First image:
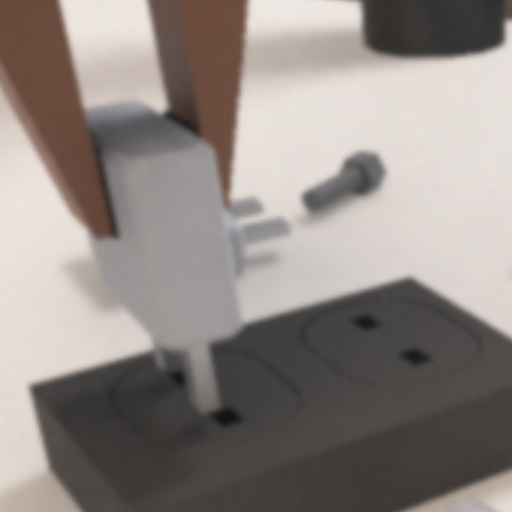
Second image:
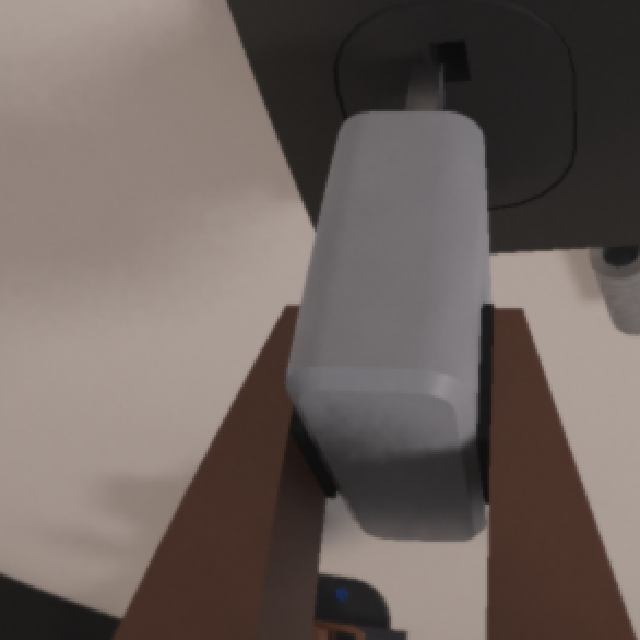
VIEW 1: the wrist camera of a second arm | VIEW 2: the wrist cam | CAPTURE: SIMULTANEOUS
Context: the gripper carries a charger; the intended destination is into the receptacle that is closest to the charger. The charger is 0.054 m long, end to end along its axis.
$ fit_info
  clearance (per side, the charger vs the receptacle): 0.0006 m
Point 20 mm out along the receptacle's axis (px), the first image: (191, 310)
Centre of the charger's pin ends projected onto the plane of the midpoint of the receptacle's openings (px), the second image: (436, 120)
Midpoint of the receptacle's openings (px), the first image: (204, 396)
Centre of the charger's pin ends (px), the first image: (187, 387)

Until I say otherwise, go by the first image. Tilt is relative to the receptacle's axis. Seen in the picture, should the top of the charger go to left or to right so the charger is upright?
right

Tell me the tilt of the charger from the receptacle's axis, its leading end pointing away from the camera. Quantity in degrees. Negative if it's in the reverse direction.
-1
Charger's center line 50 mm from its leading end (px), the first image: (138, 150)
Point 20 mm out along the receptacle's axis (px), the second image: (455, 219)
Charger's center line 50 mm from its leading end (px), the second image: (403, 447)

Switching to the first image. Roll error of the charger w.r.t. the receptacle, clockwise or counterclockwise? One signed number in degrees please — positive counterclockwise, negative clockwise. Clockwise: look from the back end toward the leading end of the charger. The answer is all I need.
-4

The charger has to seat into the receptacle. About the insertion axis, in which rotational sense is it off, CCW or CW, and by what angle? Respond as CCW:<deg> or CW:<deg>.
CW:4
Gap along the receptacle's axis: 3.5 mm

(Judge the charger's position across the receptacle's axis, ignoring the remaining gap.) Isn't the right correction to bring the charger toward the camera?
No

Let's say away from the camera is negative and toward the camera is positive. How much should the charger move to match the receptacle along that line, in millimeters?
-1.5 mm
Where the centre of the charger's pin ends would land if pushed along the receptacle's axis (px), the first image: (190, 401)
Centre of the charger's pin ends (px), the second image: (435, 137)
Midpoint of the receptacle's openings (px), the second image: (459, 117)
